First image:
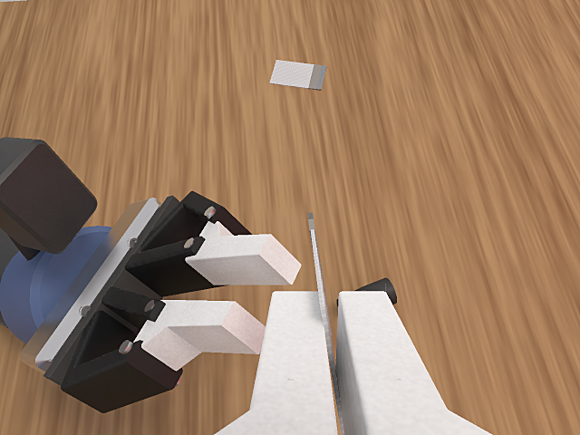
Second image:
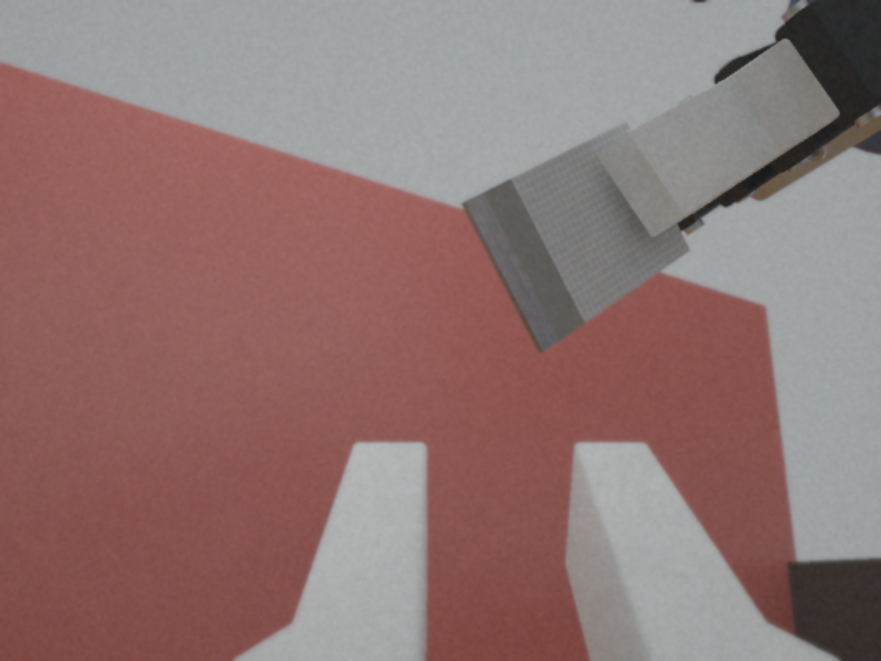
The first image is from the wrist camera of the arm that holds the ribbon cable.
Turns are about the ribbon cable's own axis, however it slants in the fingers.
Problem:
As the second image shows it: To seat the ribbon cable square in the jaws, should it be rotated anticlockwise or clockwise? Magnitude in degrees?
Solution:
10° anticlockwise
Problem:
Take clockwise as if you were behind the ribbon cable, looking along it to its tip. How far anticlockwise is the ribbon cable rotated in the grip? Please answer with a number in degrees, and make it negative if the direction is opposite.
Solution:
+10
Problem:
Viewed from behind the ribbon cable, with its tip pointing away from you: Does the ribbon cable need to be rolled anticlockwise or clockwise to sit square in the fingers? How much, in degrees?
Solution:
10° clockwise
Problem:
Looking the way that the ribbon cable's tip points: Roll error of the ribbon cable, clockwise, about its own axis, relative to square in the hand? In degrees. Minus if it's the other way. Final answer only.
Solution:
-10
